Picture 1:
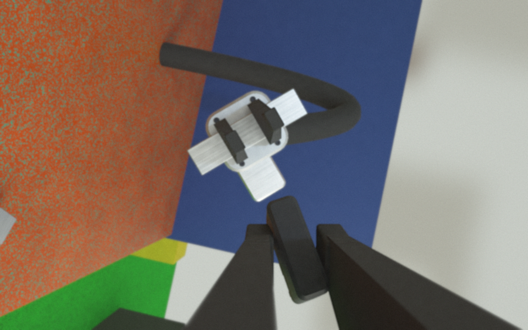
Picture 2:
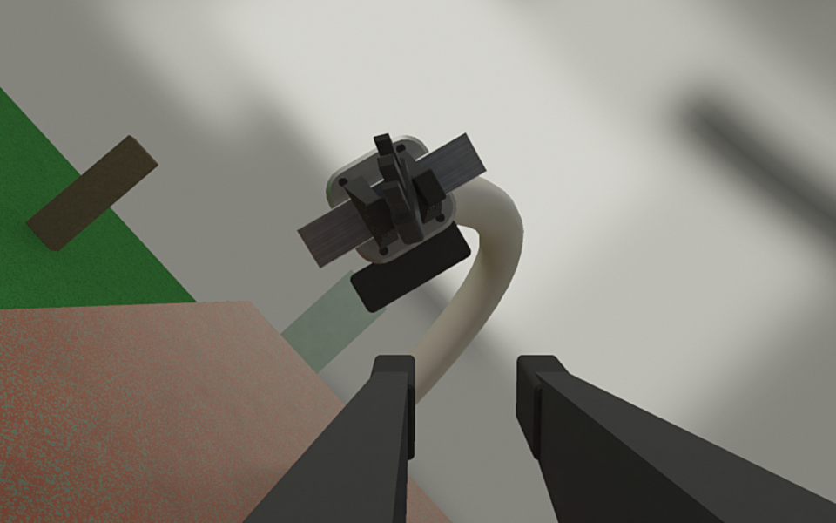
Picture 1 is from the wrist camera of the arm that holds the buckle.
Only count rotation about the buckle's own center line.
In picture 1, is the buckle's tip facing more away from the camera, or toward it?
Away

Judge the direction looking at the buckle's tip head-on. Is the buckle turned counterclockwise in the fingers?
No

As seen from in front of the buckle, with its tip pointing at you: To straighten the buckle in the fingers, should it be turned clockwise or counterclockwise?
Counterclockwise
